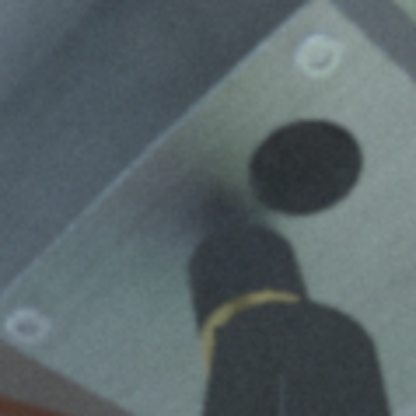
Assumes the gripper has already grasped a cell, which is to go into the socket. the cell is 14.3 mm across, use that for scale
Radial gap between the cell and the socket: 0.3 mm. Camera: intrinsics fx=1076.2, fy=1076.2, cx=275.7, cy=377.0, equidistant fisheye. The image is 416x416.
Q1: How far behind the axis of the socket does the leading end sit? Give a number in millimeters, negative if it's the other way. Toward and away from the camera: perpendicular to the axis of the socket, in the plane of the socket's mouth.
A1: 8
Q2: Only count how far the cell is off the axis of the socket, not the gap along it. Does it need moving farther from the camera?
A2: No.
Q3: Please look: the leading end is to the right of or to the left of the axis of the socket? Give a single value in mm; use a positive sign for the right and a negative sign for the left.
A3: -11
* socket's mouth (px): (305, 169)
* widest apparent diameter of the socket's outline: 118 px
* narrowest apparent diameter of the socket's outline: 95 px
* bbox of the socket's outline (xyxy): [247, 118, 363, 216]
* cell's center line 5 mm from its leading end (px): (248, 292)
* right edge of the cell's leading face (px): (295, 250)
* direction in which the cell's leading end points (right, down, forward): [-0.18, -0.70, 0.69]
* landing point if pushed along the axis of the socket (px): (235, 240)
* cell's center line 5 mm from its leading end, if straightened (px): (248, 292)
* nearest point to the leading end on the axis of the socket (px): (315, 194)
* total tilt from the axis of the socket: 0°
